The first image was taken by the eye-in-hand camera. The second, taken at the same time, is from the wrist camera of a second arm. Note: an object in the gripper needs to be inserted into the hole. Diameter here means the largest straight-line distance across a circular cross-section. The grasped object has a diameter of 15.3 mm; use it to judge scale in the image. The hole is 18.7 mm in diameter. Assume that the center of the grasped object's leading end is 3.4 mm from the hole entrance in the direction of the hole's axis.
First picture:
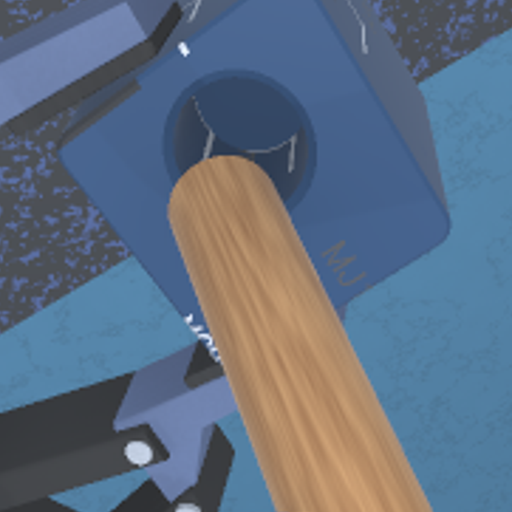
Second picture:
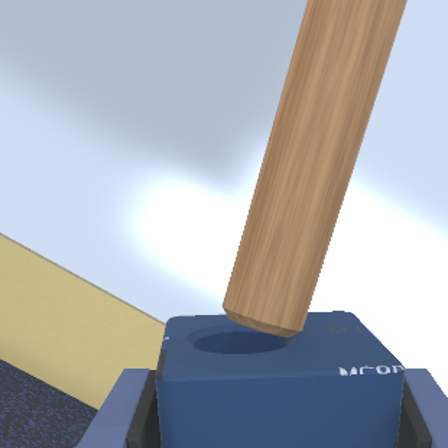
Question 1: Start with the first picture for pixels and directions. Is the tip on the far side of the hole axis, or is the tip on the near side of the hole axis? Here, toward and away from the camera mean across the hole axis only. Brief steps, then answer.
The first picture: tip at (220, 202), hole at (240, 152)
The second picture: tip at (259, 327), hole at (240, 337)
Let g be the gap along the axis, d the offset away from the first picture's camera, and s the offset to the right in the first picture
s ≈ -1.2 mm
In the first picture it looks 7.0 mm out along the axis: 0.3 g + 0.95 d + 0.01 s = 7.0
In the second picture it looks 1.8 mm out along the axis: 0.96 g - 0.19 d + 0.19 s = 1.8
Solving: g = 3.4 mm, d = 6.3 mm
So: far side
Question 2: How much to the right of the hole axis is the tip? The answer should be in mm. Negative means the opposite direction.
-1.2
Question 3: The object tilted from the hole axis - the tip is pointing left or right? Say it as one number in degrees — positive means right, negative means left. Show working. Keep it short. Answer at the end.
Tip at (220, 202)
50 mm back along its center line: (317, 429)
If it were straight, that would be at (184, 364)
The difference has a component of 146.4 px right
At about 9.14 px/mm, that's 146.4 / 9.14 = 16.0 mm
Its back end leans asin(16.0 / 50) = 19° that way, so its tip points left
So: -19
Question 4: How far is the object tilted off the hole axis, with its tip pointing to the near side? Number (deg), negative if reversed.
7
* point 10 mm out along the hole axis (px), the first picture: (235, 175)
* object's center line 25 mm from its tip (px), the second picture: (301, 187)
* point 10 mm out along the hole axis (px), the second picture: (239, 285)
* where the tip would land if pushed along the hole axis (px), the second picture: (259, 345)
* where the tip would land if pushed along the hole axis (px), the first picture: (222, 193)
